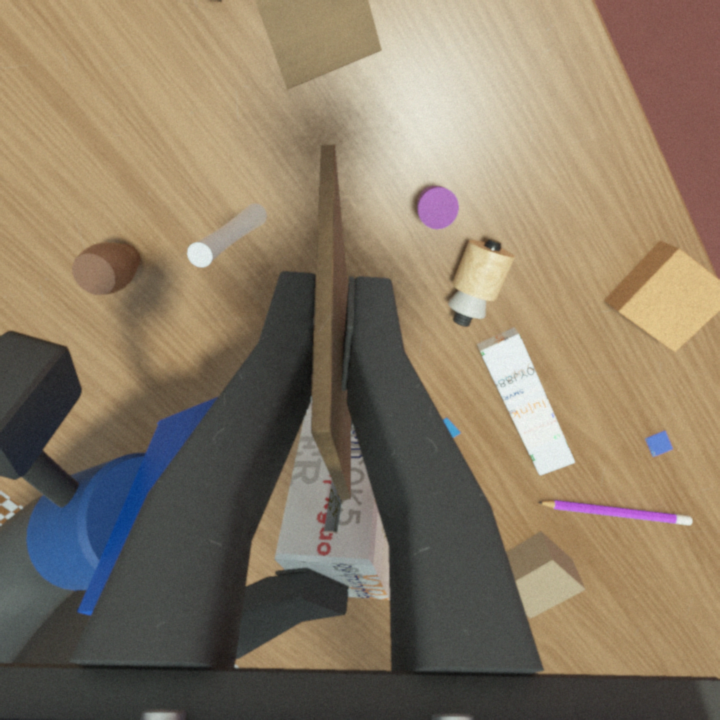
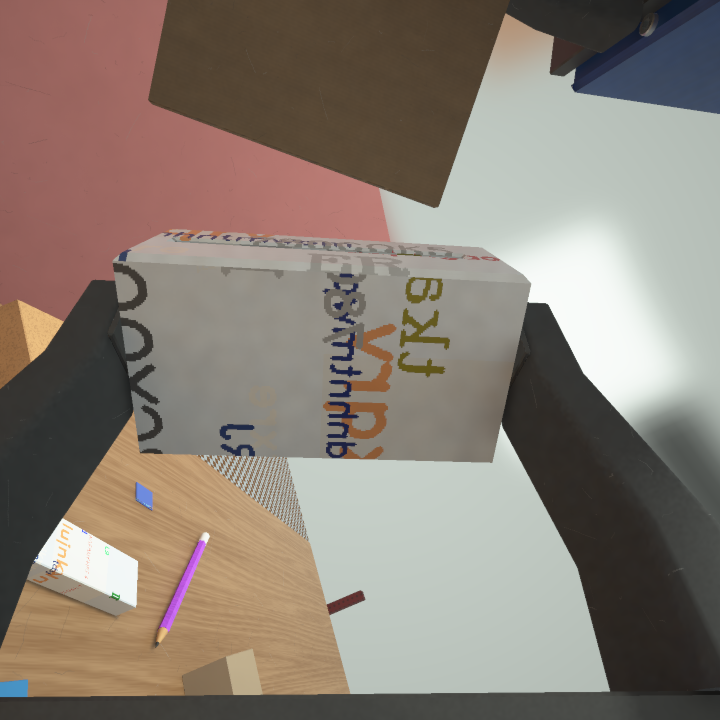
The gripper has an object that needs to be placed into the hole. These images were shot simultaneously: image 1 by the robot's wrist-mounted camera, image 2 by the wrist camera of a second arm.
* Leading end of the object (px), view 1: x=346, y=403
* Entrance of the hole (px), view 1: x=343, y=441
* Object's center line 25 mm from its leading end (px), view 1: x=341, y=375
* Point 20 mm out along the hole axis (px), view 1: x=331, y=411
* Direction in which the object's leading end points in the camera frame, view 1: [0.03, 0.41, 0.91]
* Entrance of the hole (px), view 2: x=322, y=247
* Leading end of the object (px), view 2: x=303, y=159
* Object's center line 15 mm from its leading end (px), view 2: x=323, y=86
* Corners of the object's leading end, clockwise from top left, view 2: x=147, y=100, x=438, y=207, x=434, y=208, x=151, y=104
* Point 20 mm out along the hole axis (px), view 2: x=325, y=150
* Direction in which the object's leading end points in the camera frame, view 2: [-0.31, 0.93, 0.22]
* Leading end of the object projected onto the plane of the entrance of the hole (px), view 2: x=302, y=243
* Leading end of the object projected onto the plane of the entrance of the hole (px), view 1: x=355, y=430
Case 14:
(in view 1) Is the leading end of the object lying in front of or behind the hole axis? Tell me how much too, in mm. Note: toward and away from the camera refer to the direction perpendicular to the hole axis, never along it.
2.7 mm behind
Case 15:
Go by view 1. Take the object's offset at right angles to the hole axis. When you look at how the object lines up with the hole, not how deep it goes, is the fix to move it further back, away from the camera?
No
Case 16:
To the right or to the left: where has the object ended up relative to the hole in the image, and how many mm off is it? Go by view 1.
To the right, 5.6 mm
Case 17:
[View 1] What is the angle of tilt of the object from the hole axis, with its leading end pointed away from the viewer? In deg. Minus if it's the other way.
+17
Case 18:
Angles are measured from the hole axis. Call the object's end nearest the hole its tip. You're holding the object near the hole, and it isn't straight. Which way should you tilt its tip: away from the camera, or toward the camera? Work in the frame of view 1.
toward
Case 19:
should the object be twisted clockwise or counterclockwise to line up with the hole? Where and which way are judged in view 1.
clockwise
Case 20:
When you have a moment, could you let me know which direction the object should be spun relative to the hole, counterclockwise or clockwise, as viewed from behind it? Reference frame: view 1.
Clockwise
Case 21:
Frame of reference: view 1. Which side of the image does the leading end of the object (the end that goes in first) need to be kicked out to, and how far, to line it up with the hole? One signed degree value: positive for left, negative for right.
-3°
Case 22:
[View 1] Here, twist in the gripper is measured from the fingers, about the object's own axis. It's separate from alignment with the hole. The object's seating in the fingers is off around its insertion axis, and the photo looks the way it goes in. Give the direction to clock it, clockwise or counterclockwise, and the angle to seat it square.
clockwise, 2°
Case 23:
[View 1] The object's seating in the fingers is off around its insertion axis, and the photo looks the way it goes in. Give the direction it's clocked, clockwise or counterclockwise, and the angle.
counterclockwise, 2°
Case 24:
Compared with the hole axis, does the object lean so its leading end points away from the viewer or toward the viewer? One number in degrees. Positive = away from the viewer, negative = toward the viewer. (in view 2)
-9
